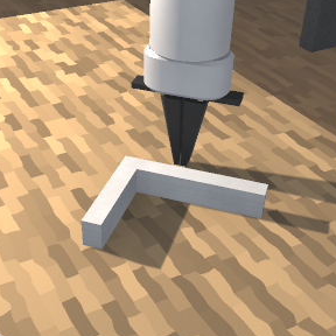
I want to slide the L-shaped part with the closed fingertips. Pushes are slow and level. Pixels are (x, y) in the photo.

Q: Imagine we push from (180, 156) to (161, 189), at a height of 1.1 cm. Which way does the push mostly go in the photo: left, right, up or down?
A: down

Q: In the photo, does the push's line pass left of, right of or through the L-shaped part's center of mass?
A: Through it

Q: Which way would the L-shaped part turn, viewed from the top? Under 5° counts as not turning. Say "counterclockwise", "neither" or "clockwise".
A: neither
